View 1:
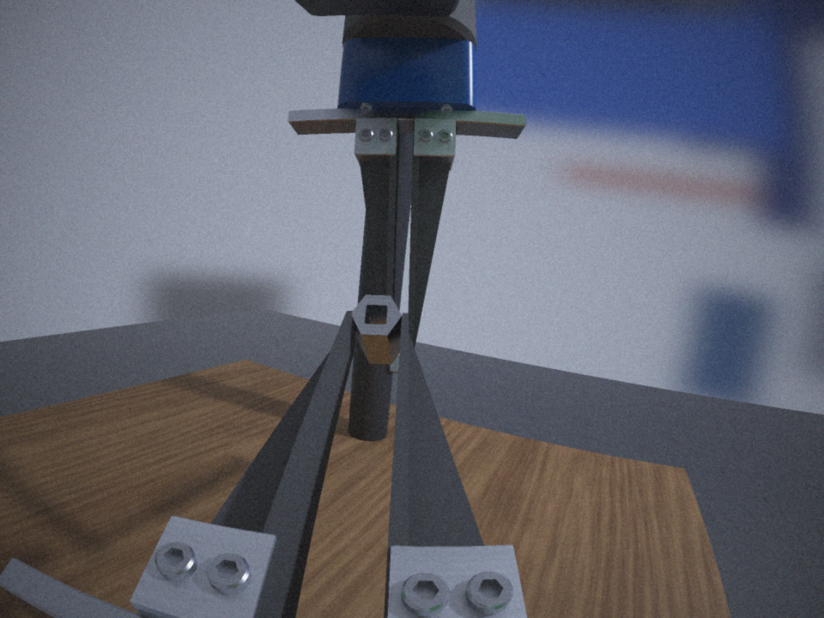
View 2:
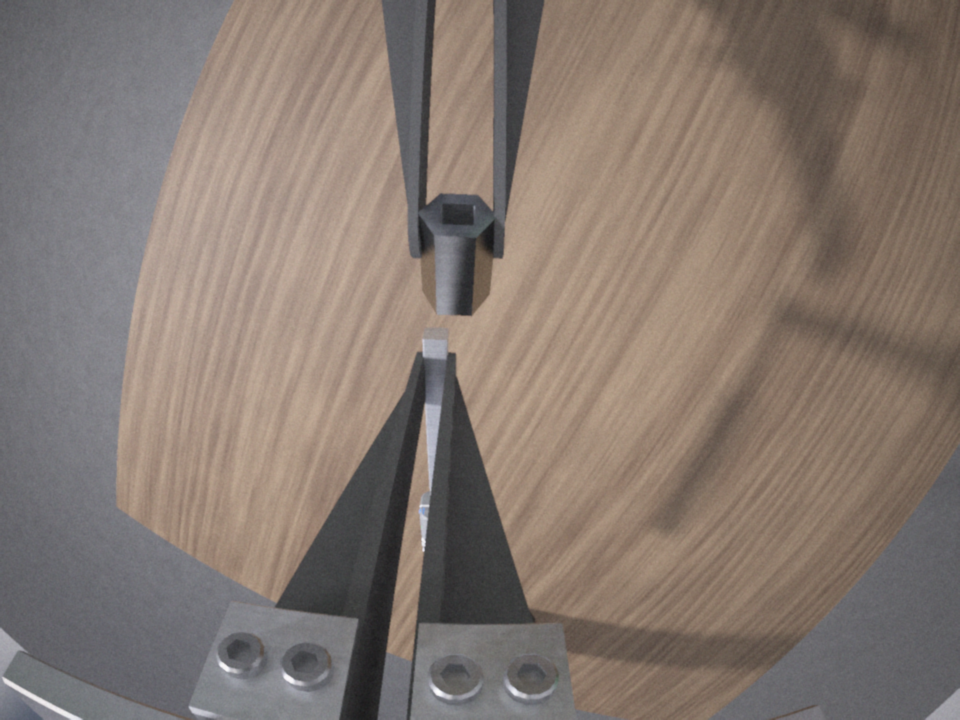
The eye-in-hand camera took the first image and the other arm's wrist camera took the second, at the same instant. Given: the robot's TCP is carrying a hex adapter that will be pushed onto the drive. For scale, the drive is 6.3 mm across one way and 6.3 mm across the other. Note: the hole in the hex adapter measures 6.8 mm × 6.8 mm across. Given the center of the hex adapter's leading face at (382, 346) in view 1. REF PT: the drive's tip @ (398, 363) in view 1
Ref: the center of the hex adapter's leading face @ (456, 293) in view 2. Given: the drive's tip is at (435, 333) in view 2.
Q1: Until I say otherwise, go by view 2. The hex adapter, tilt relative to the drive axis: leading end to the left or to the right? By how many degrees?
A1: 0 deg
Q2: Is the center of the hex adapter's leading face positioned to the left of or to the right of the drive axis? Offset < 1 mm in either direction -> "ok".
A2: Right
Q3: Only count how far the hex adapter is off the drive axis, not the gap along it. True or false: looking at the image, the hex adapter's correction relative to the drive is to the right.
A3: False
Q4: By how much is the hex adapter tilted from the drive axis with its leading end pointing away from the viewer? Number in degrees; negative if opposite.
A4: 23
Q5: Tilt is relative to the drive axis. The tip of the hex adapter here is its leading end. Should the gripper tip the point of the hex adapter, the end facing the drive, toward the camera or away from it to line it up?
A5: Toward the camera
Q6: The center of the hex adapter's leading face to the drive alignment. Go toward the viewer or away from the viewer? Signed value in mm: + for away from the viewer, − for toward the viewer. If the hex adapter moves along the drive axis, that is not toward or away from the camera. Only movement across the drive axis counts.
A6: 6
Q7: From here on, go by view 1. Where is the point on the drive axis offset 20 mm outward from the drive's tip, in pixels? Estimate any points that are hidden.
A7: (396, 364)
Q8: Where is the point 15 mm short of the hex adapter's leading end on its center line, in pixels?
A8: (378, 327)
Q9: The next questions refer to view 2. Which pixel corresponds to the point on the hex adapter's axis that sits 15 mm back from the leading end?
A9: (456, 246)
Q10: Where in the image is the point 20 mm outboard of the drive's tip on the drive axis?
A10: (434, 261)
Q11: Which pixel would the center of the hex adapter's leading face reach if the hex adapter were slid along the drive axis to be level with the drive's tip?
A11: (455, 346)
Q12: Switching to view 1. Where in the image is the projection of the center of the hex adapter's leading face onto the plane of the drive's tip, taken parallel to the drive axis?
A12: (384, 347)
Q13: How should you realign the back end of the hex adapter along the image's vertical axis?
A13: Tilt it down
